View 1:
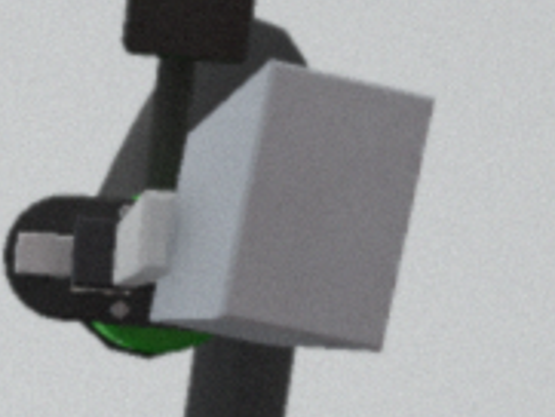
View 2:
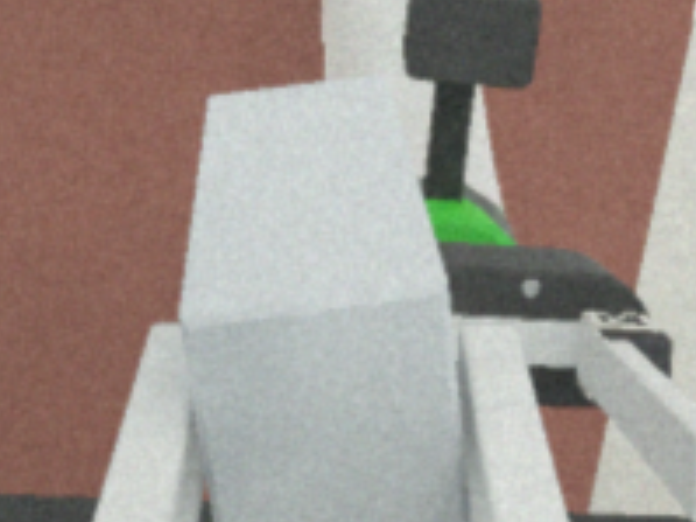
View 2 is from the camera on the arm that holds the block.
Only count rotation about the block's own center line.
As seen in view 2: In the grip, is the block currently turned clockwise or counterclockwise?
counterclockwise
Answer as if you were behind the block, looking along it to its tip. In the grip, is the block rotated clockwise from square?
no
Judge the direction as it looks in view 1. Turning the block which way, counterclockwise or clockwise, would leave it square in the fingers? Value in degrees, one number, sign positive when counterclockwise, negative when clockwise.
7
